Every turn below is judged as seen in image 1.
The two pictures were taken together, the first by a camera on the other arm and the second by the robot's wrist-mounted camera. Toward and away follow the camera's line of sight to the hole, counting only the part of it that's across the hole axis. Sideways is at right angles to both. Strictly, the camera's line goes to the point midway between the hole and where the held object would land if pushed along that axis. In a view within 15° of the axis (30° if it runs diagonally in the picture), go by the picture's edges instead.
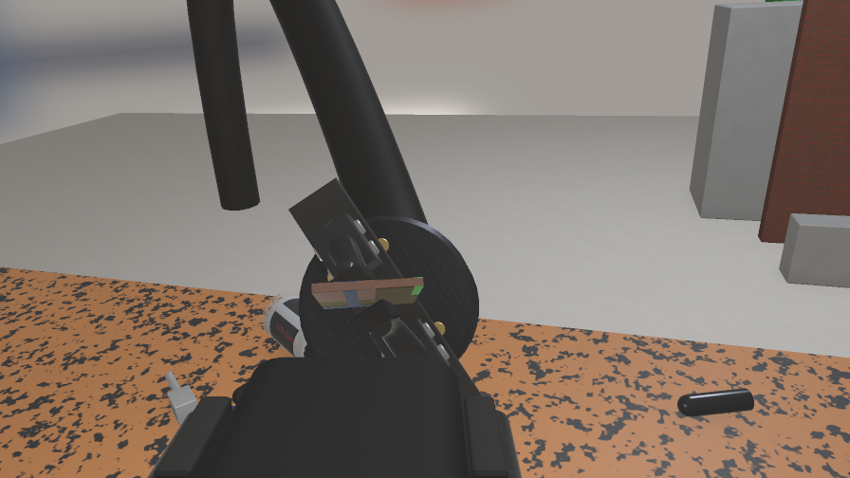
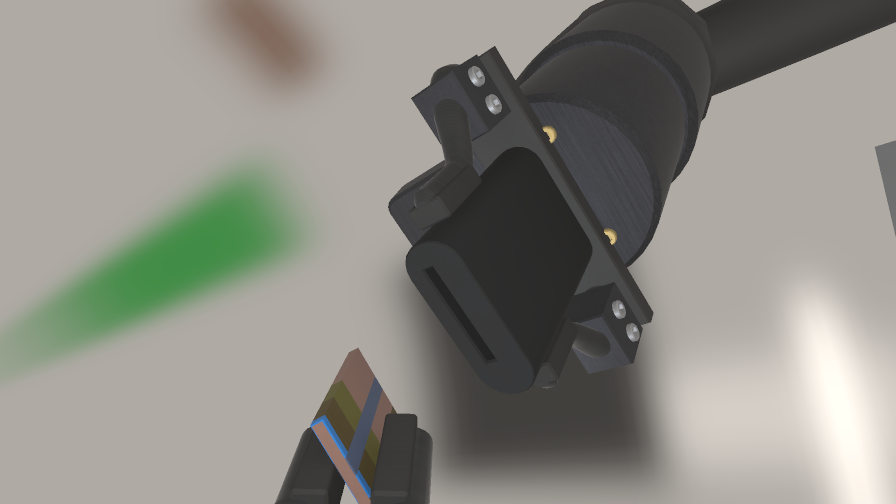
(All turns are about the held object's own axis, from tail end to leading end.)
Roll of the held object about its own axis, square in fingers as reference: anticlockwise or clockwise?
clockwise
